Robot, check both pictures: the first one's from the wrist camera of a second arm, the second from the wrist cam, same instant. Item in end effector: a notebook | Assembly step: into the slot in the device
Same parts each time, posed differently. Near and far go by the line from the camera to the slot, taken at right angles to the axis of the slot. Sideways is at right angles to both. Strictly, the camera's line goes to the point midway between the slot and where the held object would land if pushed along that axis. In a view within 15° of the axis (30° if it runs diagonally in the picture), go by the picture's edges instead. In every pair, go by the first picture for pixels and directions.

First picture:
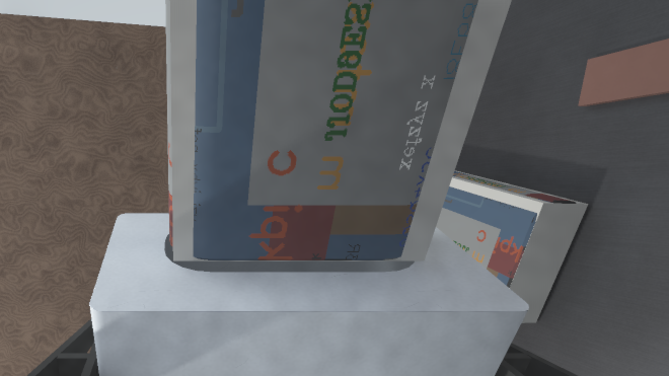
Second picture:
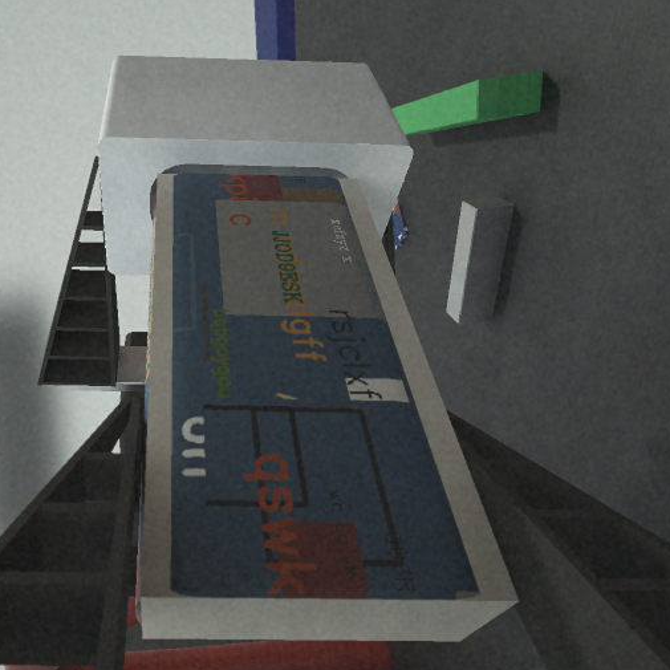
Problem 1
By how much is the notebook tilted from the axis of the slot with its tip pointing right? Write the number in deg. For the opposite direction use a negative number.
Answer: 0

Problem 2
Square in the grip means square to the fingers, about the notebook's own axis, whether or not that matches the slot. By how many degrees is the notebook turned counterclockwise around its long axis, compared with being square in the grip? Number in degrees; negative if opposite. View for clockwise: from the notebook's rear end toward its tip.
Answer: 0

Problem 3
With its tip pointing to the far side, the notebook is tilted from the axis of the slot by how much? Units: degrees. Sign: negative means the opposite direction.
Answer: 0

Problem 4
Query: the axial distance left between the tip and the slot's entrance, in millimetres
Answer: 1.5

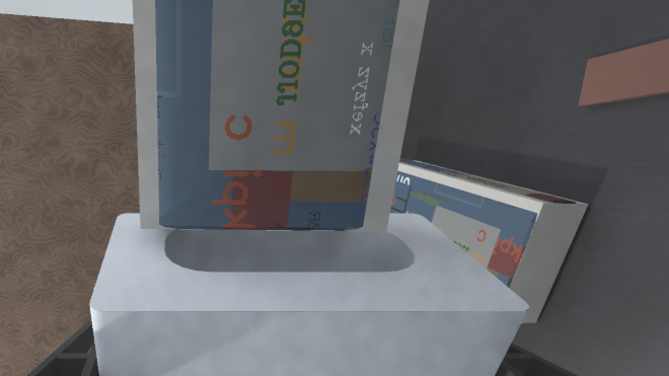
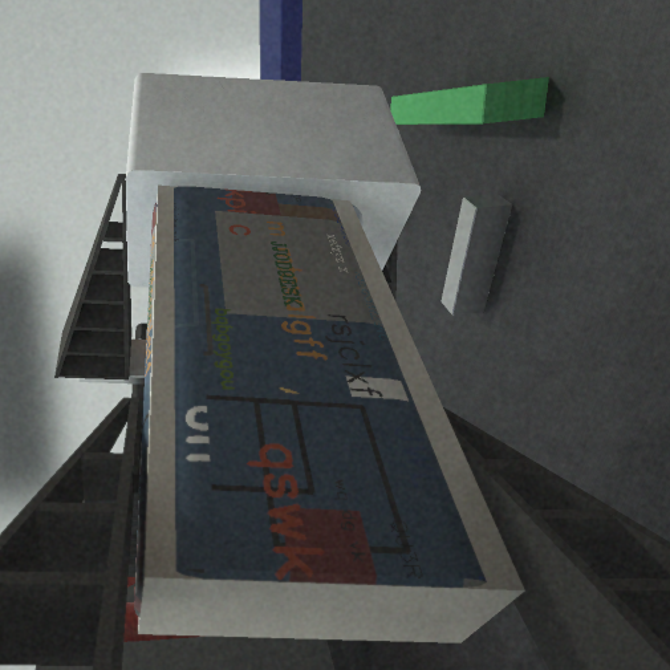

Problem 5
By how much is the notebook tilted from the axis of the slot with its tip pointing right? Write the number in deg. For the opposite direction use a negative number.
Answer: 2

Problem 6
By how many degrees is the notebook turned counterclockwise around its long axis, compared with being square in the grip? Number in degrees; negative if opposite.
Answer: -3

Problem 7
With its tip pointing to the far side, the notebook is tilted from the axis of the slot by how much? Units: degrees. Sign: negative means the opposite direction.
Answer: -9

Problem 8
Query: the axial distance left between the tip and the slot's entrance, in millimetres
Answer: 4.5

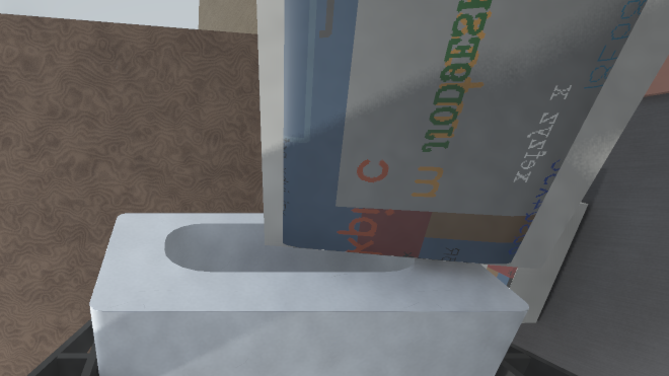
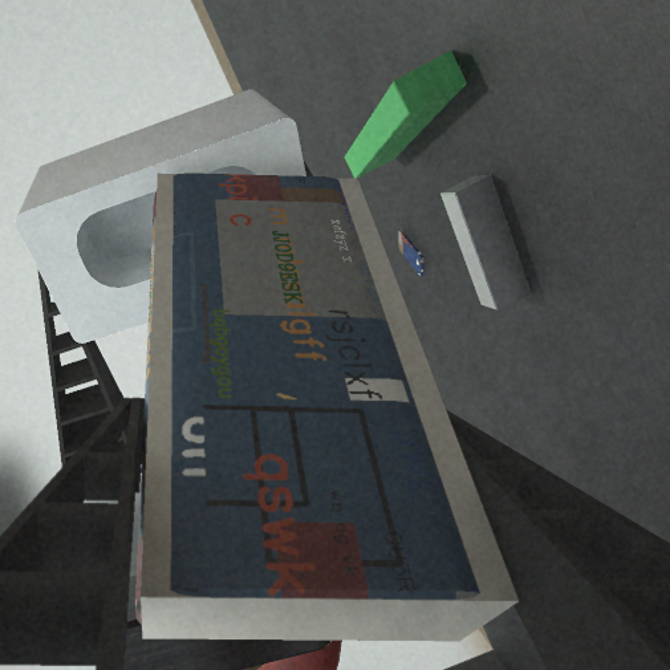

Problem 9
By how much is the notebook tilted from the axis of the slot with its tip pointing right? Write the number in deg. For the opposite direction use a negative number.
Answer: 4

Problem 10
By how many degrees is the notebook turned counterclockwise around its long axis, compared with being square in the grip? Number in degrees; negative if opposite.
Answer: 0

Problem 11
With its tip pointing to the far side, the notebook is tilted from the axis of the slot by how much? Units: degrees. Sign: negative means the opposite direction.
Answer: 16

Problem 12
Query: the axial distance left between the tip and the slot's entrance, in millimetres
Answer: 5.1

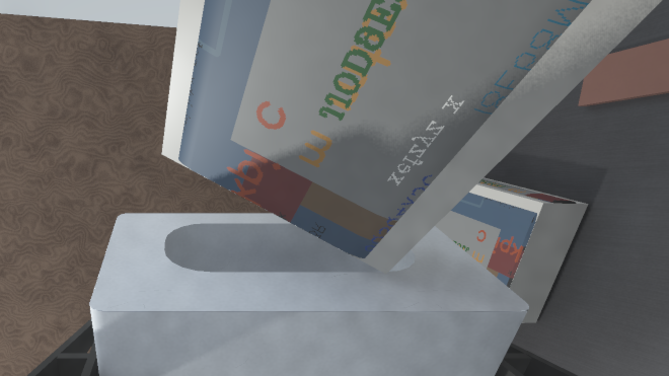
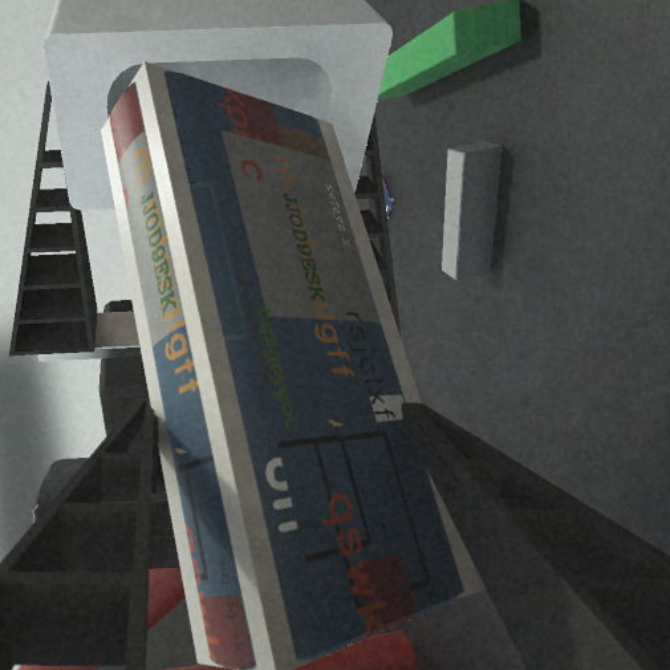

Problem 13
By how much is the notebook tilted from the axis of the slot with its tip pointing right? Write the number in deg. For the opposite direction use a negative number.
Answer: -14

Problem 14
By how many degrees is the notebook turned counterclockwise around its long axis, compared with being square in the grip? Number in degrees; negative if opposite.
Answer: -30

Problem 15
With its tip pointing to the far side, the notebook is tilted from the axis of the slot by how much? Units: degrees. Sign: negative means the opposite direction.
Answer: 25

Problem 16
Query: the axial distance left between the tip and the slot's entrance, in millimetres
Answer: 14.9

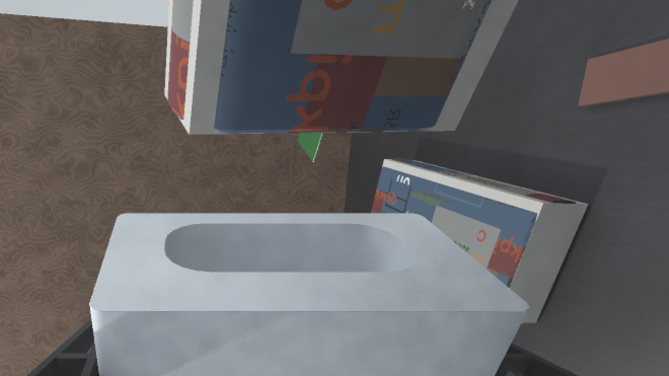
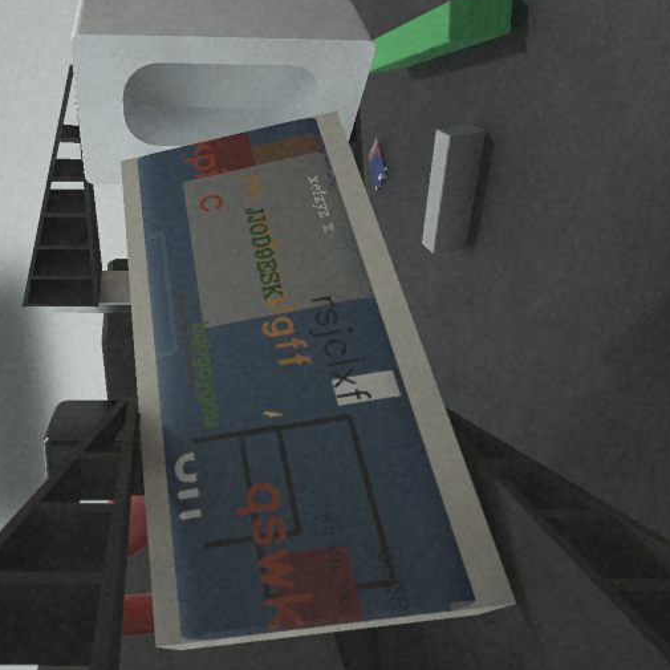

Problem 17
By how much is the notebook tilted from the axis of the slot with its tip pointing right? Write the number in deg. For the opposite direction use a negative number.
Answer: -6

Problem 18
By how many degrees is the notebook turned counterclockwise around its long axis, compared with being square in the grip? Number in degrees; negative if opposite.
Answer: 13

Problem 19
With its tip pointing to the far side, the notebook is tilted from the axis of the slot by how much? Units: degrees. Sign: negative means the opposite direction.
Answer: 7

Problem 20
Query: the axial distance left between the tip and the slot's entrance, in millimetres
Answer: 30.8

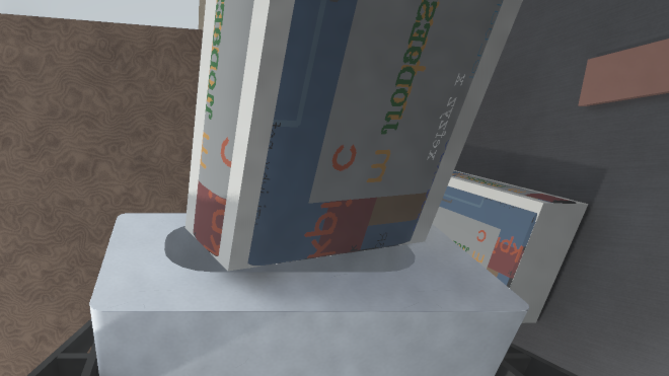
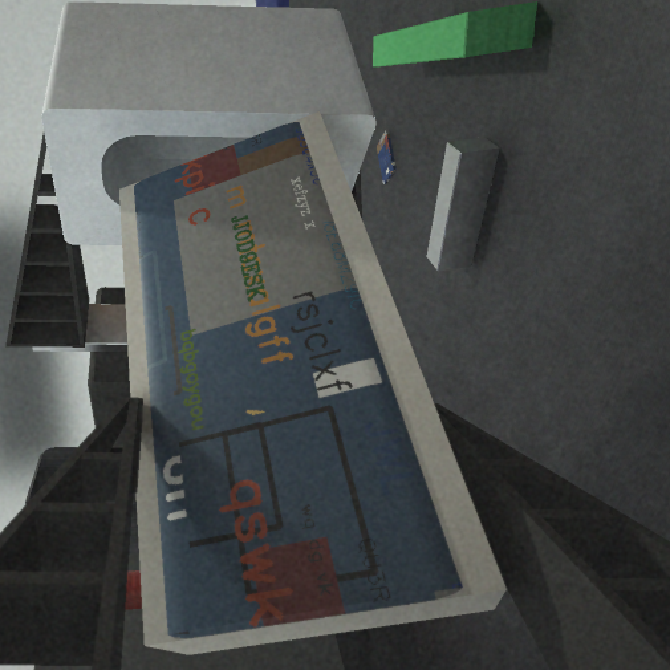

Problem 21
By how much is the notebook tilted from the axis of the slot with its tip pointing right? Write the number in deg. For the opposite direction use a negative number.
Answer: -4

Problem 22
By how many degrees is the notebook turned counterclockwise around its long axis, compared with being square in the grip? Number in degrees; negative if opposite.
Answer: 23

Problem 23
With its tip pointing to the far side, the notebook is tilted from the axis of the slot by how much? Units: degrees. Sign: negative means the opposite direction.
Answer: -2

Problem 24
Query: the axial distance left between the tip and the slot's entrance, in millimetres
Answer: 2.6
